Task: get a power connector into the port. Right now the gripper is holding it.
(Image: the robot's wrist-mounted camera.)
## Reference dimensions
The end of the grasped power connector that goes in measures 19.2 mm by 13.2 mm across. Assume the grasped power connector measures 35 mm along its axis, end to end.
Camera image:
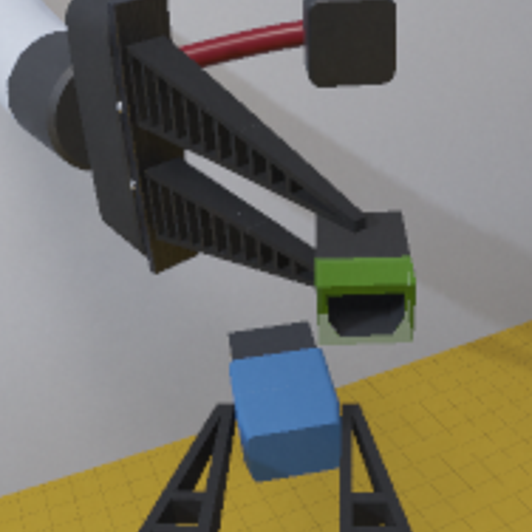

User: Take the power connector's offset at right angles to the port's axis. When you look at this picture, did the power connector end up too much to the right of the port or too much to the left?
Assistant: left
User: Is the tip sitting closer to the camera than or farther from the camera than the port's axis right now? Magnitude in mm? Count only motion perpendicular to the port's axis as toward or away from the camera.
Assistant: 0 mm
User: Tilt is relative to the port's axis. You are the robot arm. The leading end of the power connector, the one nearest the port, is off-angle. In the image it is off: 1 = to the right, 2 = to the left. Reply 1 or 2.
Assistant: 2
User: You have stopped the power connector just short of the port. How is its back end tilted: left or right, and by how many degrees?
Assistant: Right, 11°
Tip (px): (270, 347)
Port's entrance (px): (366, 315)
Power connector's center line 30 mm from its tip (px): (291, 436)
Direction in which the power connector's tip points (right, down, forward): [-0.24, -0.59, 0.77]
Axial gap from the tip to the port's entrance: 13 mm
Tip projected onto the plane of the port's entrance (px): (272, 315)
